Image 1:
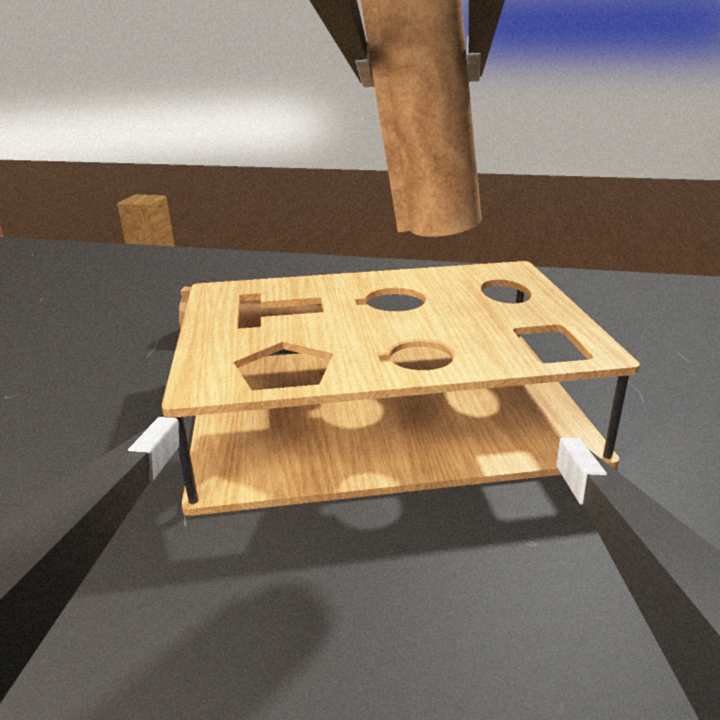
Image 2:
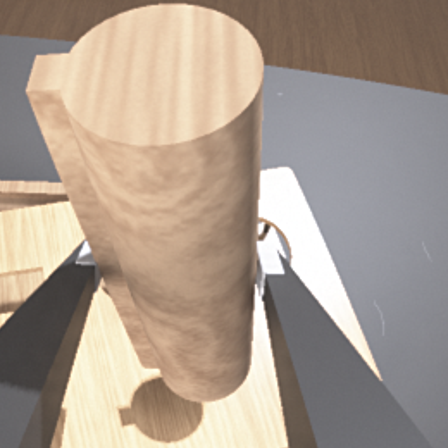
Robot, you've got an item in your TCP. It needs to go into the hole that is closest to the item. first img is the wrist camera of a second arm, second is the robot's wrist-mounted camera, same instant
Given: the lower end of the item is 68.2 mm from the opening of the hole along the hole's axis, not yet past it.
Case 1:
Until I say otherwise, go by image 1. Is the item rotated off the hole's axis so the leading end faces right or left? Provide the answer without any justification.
Right
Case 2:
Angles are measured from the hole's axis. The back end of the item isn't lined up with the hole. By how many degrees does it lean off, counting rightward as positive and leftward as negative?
-9.0°
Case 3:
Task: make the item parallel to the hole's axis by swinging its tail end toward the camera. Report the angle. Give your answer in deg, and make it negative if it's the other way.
-2.0
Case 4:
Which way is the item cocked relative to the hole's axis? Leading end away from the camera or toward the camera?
Away
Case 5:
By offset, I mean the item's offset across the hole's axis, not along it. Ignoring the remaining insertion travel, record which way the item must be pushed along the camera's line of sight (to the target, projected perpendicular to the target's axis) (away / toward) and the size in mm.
Away, 2.2 mm
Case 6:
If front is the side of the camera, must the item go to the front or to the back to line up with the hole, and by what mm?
To the back, 2.2 mm.
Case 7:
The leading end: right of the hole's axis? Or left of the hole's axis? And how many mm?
9.3 mm right
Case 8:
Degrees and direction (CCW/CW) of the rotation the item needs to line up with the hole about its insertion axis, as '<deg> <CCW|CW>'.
16.7 CCW
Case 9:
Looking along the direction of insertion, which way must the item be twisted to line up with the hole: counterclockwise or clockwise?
counterclockwise
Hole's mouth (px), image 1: (421,353)
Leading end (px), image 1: (445,223)
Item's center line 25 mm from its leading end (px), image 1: (438,167)
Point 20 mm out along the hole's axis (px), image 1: (422,318)
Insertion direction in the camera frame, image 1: [0.02, 0.88, 0.48]
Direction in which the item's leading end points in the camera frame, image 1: [0.18, 0.85, 0.49]
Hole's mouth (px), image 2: (167,407)
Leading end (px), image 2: (204,357)
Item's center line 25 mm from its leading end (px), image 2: (200,331)
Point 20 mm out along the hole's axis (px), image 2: (169,393)
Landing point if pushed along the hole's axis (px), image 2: (188,412)
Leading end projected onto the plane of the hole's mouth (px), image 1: (439,356)
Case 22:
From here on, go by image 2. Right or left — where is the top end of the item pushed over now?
It is pushed over to the left.
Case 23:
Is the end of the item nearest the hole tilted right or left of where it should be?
right
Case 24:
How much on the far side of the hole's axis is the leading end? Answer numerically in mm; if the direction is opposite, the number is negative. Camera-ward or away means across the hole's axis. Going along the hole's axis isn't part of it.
0.0
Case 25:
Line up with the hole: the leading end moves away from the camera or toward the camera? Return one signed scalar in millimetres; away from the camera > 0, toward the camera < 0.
0.0
